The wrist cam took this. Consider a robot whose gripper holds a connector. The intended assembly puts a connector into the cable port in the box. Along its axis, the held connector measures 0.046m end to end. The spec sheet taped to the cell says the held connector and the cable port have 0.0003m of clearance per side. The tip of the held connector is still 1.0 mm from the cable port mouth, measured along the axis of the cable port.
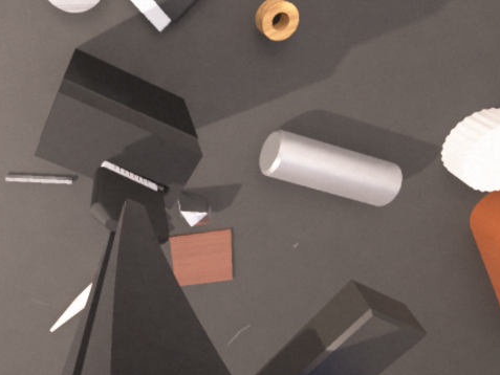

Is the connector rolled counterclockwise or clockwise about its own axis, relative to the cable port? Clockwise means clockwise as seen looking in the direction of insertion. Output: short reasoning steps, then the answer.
Across its tip, its midline runs from (102, 164) to (155, 189)
Matched to the cable port, that would run from (101, 165) to (156, 187)
So it's rolled about 3° clockwise
Answer: clockwise
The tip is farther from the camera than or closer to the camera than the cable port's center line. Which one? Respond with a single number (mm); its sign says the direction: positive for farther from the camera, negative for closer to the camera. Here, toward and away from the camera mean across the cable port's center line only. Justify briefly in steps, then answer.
Tip at (129, 177), cable port at (142, 181)
Gap along the axis ≈ 1.0 mm
Pushed straight in, it lands at (129, 176)
Its miss has a component of 6.1 px closer to the camera
Scale that way ≈ 1.88 px/mm
Offset = 6.1 / 1.88 = 3.2 mm
Answer: -3.2
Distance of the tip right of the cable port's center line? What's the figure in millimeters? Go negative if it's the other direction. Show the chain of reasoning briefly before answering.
Tip at (129, 177), cable port at (142, 181)
Gap along the axis ≈ 1.0 mm
Pushed straight in, it lands at (129, 176)
Its miss has a component of 12.6 px left
Scale that way ≈ 2.13 px/mm
Offset = 12.6 / 2.13 = 5.9 mm
Answer: -5.9
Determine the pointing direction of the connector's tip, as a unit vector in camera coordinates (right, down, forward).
[-0.03, -0.53, 0.85]
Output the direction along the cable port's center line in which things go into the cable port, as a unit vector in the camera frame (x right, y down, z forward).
[-0.03, -0.53, 0.85]
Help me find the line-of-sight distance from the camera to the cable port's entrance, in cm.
21.1 cm
